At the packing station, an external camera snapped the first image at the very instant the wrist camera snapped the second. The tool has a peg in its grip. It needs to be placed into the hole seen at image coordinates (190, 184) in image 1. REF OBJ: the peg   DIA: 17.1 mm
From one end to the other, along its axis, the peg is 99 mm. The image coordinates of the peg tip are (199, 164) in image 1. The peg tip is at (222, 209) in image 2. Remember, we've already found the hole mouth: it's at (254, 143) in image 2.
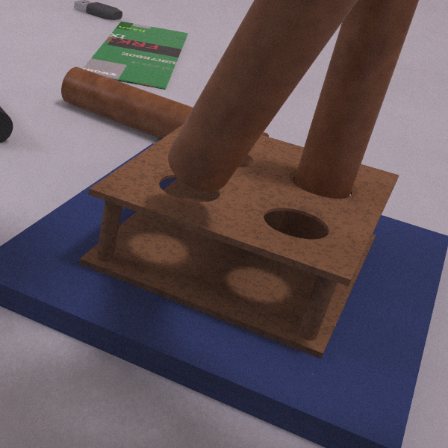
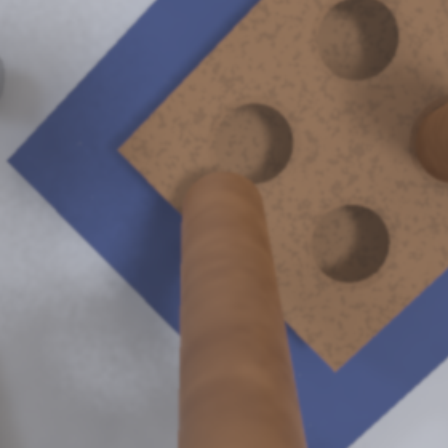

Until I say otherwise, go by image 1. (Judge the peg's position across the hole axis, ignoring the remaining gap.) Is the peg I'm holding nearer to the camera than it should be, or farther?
It's nearer than it should be.
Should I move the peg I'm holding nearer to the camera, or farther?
I should move it farther.
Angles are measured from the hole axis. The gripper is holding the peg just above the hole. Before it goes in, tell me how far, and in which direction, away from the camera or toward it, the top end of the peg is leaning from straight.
23.6 degrees, toward the camera
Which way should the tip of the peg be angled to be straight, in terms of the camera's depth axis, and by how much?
Toward the camera, 23.6°
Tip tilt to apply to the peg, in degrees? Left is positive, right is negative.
-14.6°
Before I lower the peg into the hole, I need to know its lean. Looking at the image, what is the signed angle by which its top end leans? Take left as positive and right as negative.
-14.6°
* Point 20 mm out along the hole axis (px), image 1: (204, 117)
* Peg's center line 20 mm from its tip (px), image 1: (233, 110)
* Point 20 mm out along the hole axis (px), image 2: (258, 131)
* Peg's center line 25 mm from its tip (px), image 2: (227, 269)
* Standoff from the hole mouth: 1.31 cm
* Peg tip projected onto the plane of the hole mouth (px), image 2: (222, 211)
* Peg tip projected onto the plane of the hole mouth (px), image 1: (189, 210)
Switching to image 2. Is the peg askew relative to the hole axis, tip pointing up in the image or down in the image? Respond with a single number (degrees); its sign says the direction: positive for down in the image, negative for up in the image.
-27.5
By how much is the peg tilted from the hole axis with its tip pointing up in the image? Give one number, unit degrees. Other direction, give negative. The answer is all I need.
27.5
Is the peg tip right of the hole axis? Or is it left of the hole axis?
Left
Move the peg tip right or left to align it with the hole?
Right
